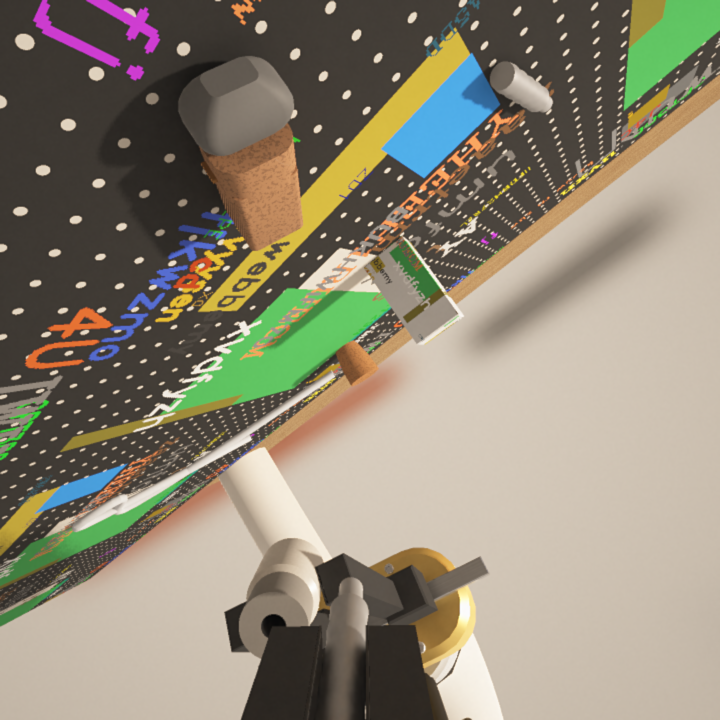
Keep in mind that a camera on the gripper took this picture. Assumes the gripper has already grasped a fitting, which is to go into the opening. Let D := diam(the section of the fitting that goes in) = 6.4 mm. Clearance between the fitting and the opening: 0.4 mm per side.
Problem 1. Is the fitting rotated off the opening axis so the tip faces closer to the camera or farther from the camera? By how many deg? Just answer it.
Closer, 3°
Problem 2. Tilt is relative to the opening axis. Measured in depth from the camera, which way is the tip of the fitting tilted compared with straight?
Toward the camera
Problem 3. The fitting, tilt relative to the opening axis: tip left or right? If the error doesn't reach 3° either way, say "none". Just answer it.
none
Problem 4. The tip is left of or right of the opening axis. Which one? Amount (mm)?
Right, 19 mm
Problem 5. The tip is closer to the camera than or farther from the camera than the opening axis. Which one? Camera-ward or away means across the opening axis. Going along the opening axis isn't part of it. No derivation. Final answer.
Closer
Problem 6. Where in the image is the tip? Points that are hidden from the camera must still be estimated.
[351, 587]
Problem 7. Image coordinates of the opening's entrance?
[273, 626]
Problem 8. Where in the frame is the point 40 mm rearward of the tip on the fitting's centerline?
[341, 703]
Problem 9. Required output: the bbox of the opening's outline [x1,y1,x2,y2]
[260, 613, 286, 639]
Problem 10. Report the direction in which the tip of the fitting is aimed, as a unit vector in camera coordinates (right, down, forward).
[0.02, -0.06, 1.00]
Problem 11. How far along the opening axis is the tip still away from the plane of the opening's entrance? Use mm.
4 mm
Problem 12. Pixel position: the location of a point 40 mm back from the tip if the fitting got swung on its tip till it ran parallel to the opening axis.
[344, 694]
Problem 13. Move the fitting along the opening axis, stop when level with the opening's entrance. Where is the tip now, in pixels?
[351, 580]
